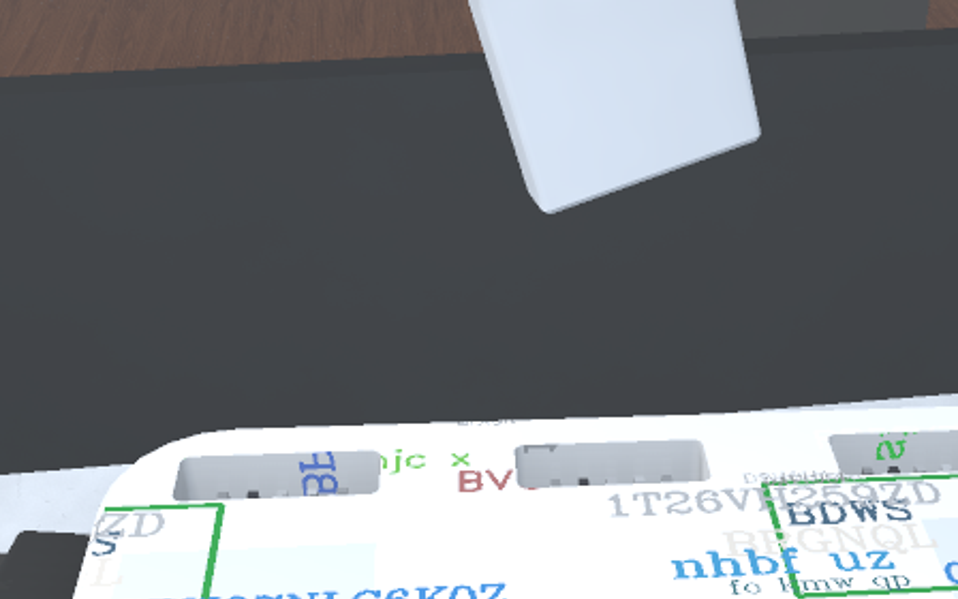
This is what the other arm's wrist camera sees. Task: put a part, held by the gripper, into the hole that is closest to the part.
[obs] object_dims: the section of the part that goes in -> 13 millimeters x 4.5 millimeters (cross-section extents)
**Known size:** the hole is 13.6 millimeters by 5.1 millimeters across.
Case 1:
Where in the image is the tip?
[644, 167]
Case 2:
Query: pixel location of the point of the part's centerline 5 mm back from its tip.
[621, 78]
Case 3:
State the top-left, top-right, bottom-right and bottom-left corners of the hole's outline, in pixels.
[513, 445], [701, 439], [712, 480], [517, 488]
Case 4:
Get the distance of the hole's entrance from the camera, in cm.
9.5 cm
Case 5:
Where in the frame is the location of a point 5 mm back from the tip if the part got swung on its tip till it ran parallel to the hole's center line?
[648, 78]
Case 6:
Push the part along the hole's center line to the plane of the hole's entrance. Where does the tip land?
[631, 499]
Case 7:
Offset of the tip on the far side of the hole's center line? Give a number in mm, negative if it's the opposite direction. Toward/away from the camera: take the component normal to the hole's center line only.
-4.2
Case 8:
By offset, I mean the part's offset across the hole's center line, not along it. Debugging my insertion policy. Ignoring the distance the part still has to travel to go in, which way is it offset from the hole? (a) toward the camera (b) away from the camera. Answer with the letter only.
a
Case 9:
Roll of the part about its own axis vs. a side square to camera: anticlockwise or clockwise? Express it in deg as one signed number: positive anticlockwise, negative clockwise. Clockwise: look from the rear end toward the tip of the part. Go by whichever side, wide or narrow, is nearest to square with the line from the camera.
+11.6
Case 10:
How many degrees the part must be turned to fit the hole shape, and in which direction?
10.3° clockwise
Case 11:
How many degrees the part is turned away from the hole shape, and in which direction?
10.3° counterclockwise
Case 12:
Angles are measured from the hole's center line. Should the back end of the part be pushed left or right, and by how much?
Right, 16.7°
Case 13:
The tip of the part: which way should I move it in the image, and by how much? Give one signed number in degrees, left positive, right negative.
16.7°
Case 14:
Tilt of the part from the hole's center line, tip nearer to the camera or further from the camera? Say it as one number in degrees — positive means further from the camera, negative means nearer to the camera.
-4.7
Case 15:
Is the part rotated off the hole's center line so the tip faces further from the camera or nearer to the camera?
Nearer
